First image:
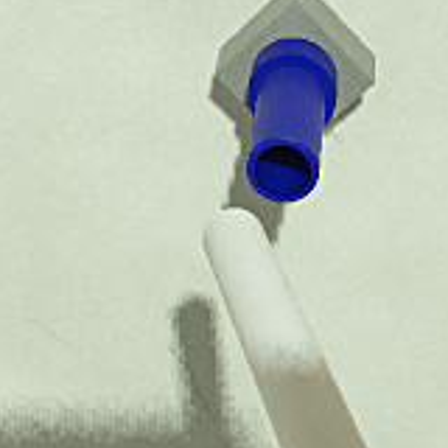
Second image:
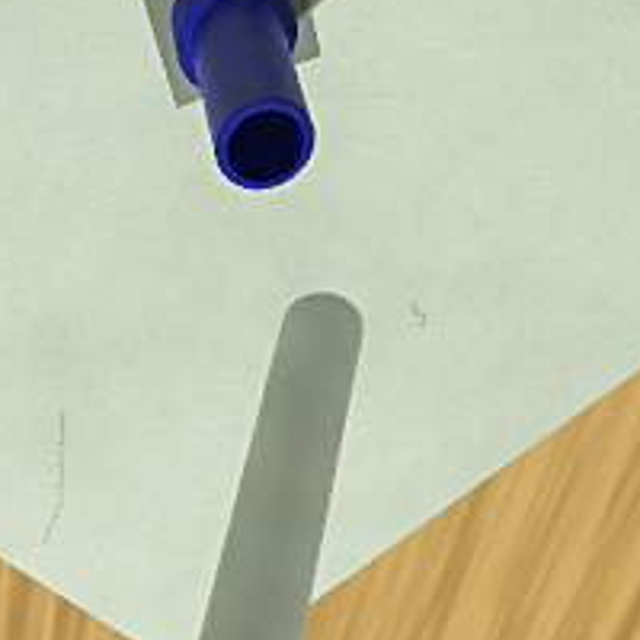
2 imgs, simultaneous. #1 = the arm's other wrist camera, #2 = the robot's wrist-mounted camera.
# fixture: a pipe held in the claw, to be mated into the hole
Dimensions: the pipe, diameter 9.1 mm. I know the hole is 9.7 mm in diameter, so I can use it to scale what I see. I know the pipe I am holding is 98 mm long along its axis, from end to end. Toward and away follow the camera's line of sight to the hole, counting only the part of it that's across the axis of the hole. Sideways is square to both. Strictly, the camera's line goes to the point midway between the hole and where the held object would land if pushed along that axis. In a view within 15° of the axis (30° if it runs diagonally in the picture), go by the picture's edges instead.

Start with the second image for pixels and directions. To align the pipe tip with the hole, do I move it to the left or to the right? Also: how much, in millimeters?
1 mm left
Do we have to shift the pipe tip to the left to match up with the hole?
Yes
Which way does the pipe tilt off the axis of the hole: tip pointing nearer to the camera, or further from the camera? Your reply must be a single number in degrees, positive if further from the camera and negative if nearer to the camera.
7
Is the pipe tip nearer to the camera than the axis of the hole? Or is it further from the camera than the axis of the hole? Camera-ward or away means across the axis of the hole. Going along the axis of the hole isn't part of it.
Further
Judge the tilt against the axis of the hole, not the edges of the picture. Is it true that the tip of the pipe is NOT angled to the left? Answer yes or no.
yes
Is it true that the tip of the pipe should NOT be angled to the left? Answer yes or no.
no
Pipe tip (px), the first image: (233, 237)
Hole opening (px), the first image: (282, 171)
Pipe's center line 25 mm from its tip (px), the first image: (266, 314)
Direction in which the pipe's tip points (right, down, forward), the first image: [-0.27, -0.55, 0.79]
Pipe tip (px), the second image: (322, 327)
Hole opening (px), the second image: (265, 146)
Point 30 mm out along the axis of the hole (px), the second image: (302, 283)
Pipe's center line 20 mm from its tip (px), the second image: (298, 432)
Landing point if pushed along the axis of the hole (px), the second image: (284, 192)
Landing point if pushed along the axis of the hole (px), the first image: (248, 145)
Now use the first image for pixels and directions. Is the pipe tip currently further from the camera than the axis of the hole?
No
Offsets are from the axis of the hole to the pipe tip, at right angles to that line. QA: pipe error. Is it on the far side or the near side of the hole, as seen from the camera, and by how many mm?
Near side, 4 mm
